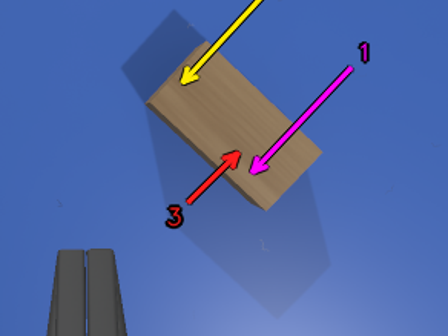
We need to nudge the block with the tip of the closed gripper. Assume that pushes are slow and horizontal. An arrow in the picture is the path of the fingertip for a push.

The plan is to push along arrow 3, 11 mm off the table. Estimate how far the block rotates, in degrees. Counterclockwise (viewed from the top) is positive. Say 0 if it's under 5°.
23
